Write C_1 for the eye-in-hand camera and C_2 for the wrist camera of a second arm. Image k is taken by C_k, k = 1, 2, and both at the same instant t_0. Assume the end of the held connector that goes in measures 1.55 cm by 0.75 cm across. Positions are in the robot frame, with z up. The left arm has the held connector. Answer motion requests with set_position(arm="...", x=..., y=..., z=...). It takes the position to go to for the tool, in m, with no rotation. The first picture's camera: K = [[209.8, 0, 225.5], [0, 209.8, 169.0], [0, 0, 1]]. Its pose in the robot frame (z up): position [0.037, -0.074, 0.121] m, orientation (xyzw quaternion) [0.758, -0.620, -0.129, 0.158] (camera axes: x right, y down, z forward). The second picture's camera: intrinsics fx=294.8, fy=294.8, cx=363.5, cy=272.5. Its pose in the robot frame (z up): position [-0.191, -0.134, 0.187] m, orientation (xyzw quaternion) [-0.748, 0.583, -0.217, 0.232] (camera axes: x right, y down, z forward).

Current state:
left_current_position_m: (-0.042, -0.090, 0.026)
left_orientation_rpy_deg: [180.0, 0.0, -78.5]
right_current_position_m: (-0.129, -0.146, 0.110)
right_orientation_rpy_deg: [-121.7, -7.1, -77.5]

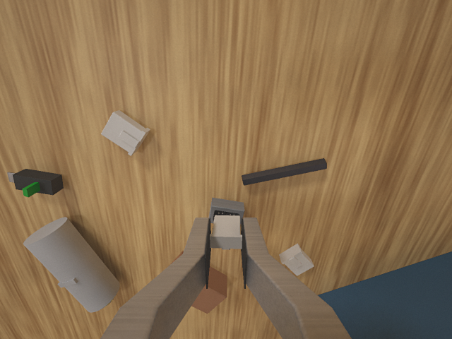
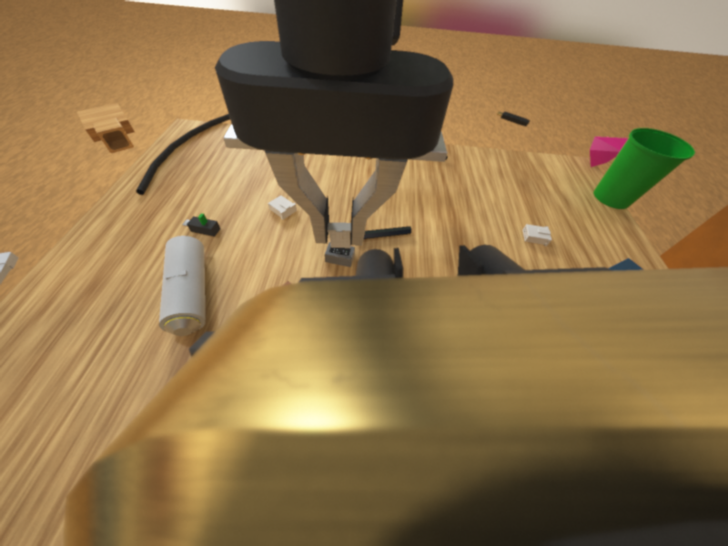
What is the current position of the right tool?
(-0.129, -0.146, 0.110)

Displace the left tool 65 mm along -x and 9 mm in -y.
set_position(arm="left", x=-0.107, y=-0.099, z=0.026)
